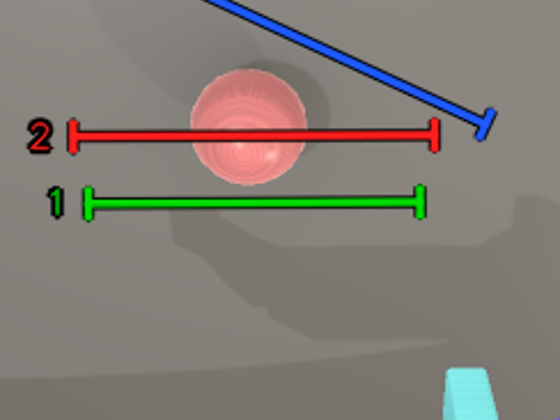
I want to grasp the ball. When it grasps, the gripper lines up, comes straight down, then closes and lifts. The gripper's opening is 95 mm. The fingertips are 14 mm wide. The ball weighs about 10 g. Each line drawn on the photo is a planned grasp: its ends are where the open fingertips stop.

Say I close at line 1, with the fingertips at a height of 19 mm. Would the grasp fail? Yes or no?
Yes
